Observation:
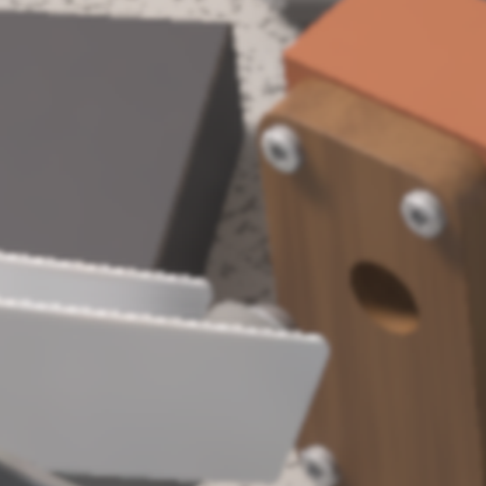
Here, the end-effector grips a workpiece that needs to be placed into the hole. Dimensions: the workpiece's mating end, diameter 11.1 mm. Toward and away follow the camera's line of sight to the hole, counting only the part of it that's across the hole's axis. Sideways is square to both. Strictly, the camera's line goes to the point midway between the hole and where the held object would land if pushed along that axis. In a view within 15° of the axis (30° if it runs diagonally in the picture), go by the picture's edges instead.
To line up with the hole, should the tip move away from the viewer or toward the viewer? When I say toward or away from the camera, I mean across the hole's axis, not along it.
Toward

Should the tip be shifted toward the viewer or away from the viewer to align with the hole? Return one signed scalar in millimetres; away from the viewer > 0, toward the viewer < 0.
-4.3

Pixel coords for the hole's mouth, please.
(384, 296)

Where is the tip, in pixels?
(280, 328)

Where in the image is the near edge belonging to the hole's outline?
(402, 280)

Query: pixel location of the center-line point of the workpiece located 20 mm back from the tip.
(182, 418)

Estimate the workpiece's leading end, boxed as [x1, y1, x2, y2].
[260, 306, 301, 349]

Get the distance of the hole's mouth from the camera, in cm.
61.3 cm

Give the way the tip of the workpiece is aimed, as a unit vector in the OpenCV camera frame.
[0.55, -0.52, 0.65]

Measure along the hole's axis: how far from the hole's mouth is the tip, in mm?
12.0 mm

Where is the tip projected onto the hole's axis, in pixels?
(326, 350)

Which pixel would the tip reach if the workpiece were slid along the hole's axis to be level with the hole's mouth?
(338, 274)
